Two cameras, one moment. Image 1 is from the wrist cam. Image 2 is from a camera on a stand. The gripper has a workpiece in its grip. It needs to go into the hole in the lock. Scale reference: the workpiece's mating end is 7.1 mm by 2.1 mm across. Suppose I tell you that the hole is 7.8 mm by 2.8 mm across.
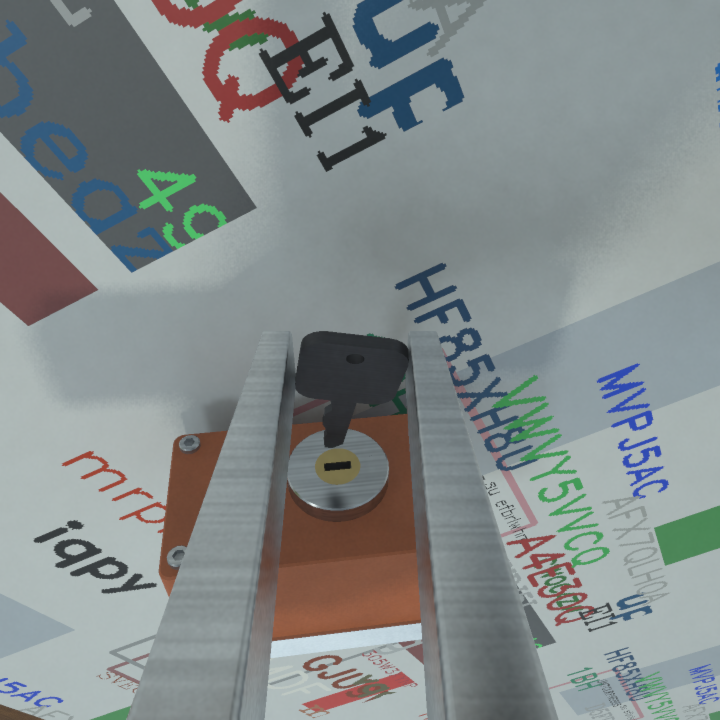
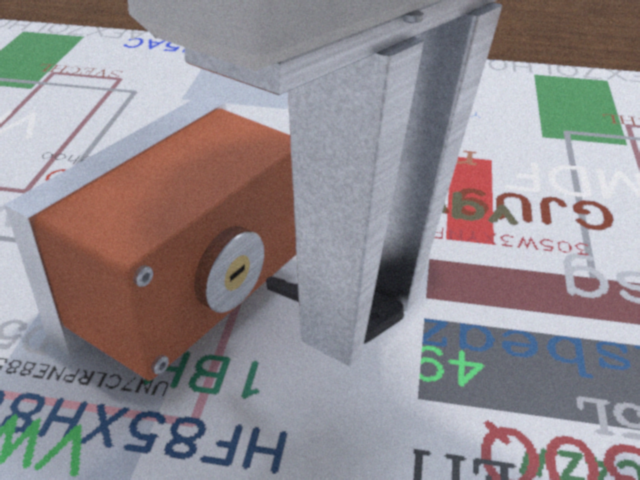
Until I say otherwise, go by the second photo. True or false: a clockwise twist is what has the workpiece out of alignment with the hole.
True

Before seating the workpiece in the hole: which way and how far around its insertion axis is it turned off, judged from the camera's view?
clockwise 7°

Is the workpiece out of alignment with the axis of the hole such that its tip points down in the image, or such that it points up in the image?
down

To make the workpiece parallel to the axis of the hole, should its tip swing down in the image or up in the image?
up

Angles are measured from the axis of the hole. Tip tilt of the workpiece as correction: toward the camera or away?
As correction, the tip should be tilted 17° toward the camera.

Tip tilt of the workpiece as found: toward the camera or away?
As found, the tip is tilted 17° away from the camera.

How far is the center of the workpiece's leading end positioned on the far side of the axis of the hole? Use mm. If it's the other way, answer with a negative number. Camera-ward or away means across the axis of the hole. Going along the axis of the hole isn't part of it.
+0.5
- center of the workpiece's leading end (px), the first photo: (328, 444)
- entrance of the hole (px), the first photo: (337, 466)
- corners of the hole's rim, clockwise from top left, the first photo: (323, 463), (350, 460), (351, 468), (324, 471)
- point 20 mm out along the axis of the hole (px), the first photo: (335, 419)
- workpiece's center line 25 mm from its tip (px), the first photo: (341, 399)
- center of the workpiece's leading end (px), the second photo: (268, 280)
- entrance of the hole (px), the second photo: (237, 272)
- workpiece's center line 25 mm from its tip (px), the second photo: (322, 301)
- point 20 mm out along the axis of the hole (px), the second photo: (284, 297)
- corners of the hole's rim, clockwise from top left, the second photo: (229, 276), (244, 263), (245, 269), (230, 282)
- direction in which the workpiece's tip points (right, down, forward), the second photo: [-0.70, -0.22, 0.67]
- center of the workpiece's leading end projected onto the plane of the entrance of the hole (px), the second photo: (241, 266)
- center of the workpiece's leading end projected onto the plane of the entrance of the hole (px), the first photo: (330, 470)

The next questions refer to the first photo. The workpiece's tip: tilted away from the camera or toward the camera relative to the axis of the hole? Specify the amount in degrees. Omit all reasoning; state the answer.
away, 15°

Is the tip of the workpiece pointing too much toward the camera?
No
